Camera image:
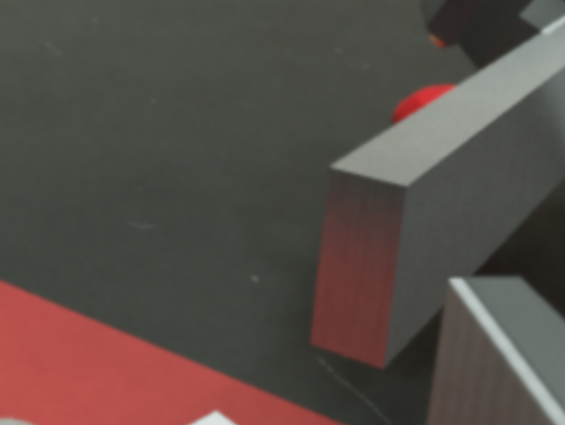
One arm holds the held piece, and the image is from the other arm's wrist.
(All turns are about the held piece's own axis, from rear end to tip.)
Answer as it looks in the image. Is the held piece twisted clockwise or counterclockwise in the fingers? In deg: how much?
27.1° counterclockwise
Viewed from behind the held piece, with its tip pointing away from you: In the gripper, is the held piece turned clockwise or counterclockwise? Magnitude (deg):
27.1° clockwise
